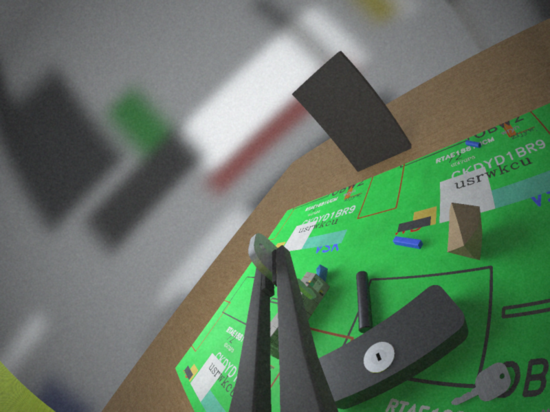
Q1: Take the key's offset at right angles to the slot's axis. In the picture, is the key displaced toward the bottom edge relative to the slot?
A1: No
